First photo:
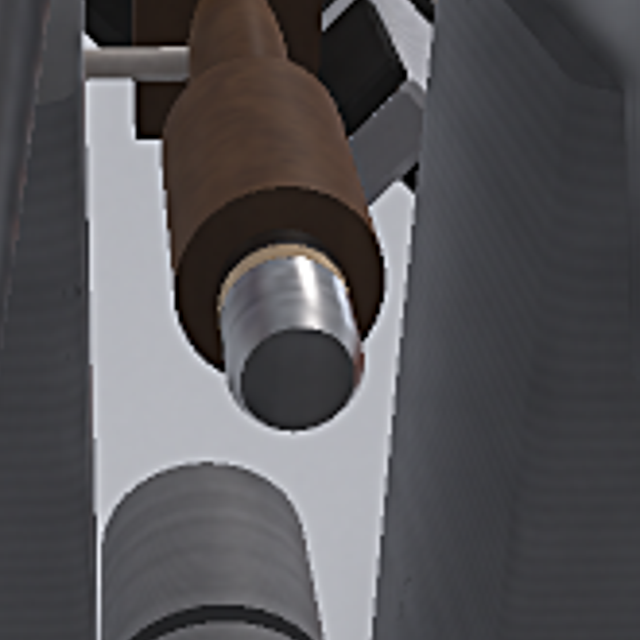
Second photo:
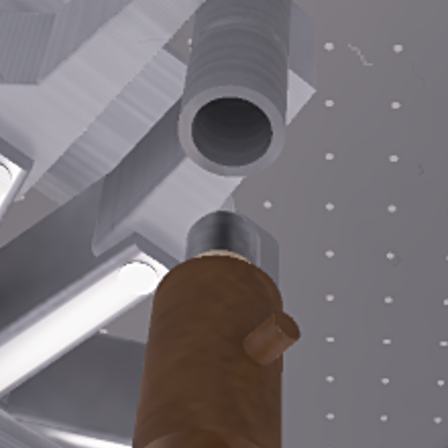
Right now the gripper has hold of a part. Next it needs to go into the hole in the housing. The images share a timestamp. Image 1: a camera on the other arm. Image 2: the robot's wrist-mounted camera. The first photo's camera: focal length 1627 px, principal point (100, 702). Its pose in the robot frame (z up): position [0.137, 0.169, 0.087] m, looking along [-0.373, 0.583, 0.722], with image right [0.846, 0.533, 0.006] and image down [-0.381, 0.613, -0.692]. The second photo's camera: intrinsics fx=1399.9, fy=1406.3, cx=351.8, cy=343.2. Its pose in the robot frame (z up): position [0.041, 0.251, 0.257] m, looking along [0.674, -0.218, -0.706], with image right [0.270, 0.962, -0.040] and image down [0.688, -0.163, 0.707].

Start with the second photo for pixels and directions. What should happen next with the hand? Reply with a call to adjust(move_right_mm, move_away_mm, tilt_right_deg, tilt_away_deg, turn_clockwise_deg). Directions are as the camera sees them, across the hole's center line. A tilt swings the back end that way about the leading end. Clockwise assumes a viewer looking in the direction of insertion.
adjust(-0.2, -8.1, -1, 0, 0)
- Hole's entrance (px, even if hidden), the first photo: (202, 550)
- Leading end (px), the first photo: (297, 380)
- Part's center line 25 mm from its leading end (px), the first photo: (260, 192)
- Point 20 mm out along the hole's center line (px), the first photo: (184, 364)
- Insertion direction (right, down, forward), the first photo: [0.01, 0.63, -0.78]
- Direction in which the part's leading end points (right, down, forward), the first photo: [0.00, 0.62, -0.79]
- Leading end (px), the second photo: (223, 235)
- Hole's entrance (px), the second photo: (231, 132)
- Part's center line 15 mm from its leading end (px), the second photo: (215, 338)
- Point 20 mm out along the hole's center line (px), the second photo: (218, 262)
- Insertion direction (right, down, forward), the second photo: [-0.01, -0.65, 0.76]
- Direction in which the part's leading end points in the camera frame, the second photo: [-0.02, -0.65, 0.76]
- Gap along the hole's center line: 5.3 mm
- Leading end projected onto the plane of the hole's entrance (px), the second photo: (227, 203)
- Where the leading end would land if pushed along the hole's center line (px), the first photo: (308, 433)

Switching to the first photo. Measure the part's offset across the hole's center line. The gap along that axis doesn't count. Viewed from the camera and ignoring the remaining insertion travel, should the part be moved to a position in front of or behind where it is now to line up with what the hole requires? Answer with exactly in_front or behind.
behind

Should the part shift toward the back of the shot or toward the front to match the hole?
Toward the back

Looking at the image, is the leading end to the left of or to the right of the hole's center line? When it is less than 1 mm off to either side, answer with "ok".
Right

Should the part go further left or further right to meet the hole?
left
